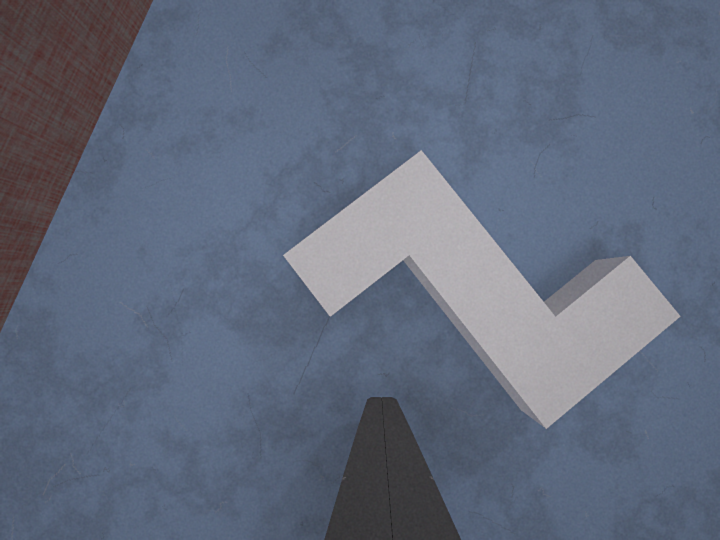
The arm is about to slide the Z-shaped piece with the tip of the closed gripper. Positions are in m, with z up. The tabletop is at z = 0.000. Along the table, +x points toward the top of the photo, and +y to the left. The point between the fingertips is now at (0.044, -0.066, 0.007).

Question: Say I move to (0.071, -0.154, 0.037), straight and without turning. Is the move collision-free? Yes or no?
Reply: Yes
